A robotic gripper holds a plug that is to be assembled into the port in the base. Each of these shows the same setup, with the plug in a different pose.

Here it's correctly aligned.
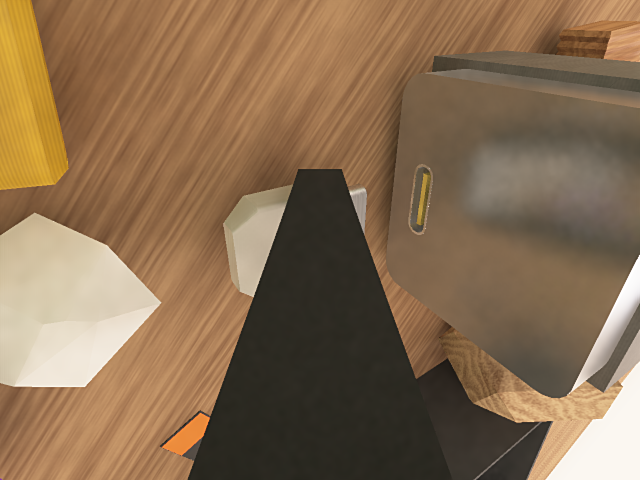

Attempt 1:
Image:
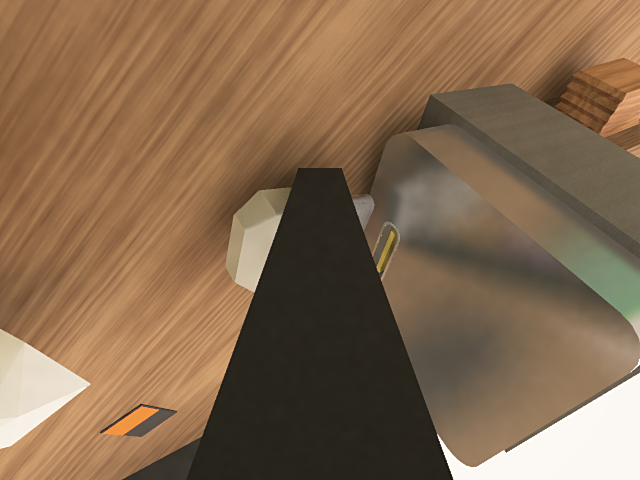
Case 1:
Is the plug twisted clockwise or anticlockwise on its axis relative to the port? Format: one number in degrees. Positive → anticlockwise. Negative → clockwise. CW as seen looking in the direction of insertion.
+2
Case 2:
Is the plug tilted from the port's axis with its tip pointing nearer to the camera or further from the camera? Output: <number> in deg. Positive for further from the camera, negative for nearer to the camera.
+7
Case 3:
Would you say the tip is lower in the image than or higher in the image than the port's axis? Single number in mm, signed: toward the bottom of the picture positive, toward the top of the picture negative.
-9.9
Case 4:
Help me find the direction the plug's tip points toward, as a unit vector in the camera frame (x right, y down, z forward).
[0.82, -0.16, 0.55]

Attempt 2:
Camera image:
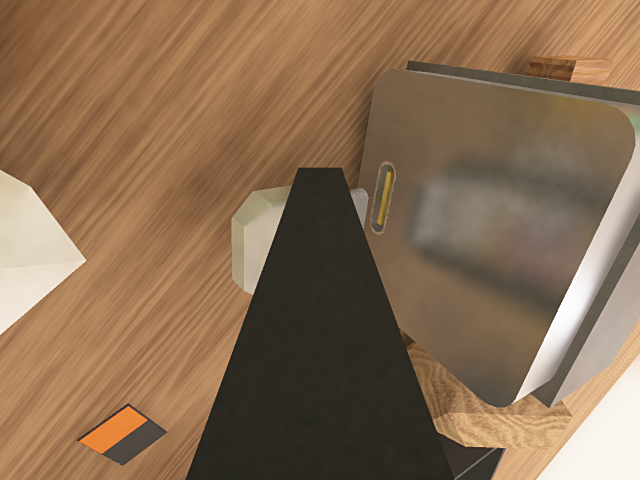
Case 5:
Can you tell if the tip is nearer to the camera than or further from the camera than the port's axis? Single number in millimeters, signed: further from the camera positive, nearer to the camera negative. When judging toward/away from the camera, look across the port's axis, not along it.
-1.4
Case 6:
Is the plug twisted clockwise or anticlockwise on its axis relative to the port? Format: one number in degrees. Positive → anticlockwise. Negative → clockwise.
0
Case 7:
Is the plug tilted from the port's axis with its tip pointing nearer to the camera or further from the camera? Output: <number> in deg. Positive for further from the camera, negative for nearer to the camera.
+4
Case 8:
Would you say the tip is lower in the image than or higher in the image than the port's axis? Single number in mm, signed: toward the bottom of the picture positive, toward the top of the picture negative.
+6.2
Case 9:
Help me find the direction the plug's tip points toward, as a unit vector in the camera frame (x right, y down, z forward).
[0.79, -0.21, 0.58]

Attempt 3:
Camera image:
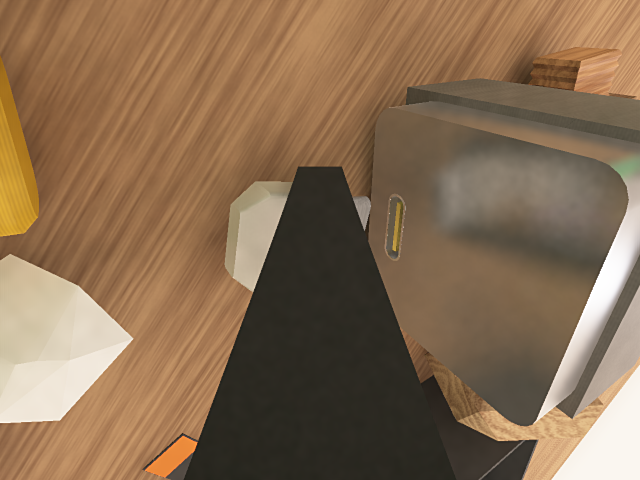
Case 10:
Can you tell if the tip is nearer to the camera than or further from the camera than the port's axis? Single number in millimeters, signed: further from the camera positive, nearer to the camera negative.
-4.8
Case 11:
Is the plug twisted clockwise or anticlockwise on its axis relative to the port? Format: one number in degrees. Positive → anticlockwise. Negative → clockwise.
-1
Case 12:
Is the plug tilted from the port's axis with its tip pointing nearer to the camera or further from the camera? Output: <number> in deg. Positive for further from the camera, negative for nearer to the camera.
+7
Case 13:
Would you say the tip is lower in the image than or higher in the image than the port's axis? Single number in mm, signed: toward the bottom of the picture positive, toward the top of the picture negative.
-2.6
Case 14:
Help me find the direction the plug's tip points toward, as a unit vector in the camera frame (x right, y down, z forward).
[0.83, -0.07, 0.55]
